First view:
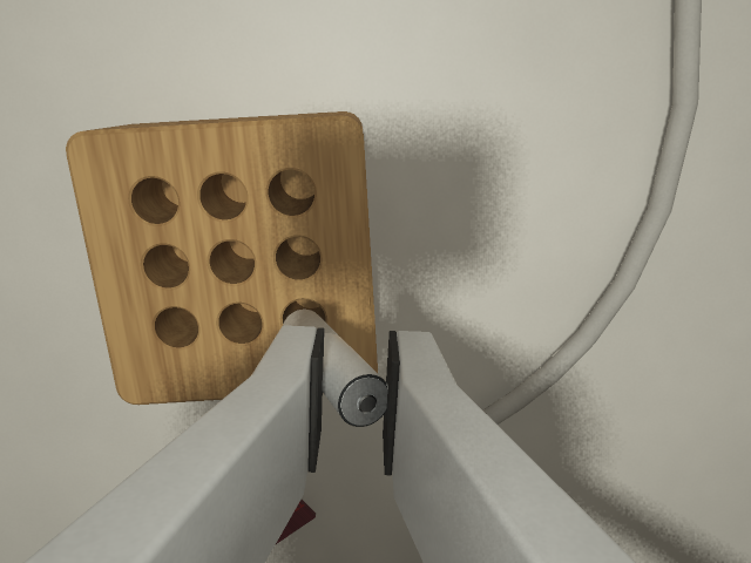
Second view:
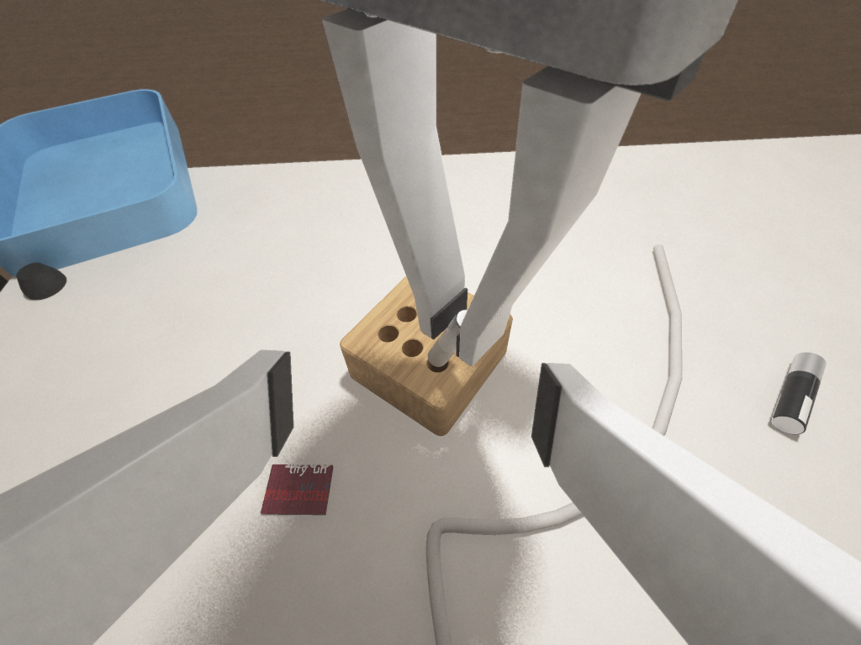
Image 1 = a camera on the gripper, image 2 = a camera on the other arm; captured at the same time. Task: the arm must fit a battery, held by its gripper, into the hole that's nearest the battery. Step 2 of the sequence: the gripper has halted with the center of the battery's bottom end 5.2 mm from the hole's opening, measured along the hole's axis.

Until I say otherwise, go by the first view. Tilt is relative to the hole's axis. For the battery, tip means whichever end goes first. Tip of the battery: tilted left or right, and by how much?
Left by 19°
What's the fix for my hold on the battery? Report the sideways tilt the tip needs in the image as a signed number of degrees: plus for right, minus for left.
19°
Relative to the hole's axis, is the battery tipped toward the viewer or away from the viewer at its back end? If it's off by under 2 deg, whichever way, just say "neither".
Toward
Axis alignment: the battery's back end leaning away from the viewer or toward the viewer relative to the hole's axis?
Toward
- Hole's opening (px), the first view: (304, 320)
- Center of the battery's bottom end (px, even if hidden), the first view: (302, 328)
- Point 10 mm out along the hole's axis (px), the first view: (300, 335)
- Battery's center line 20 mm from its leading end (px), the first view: (326, 356)
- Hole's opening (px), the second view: (437, 362)
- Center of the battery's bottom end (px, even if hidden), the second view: (437, 357)
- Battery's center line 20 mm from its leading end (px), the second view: (449, 342)
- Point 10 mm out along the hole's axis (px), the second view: (437, 351)
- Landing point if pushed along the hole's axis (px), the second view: (437, 362)
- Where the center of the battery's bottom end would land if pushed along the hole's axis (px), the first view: (304, 321)
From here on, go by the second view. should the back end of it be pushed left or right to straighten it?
left
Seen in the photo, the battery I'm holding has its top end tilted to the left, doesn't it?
No
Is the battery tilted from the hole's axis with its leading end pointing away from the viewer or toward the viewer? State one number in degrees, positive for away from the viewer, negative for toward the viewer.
+11
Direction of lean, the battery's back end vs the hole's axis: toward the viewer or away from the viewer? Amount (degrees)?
Toward, 11 deg
